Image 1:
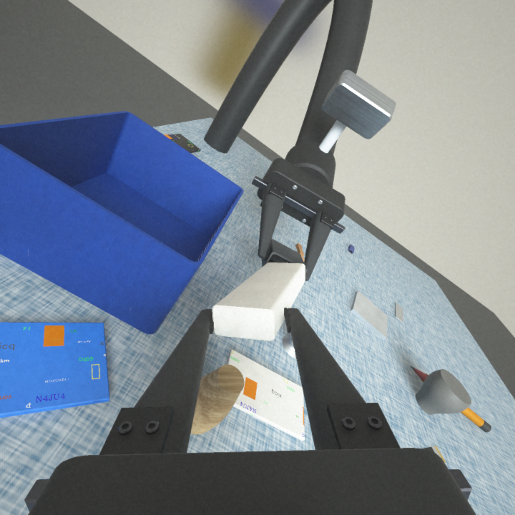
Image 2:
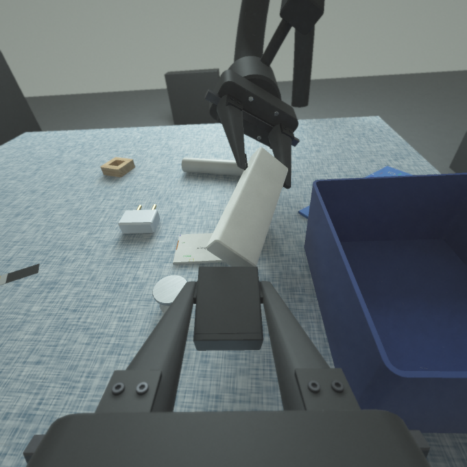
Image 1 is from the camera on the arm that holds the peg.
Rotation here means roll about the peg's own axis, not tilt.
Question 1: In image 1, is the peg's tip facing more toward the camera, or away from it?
Away
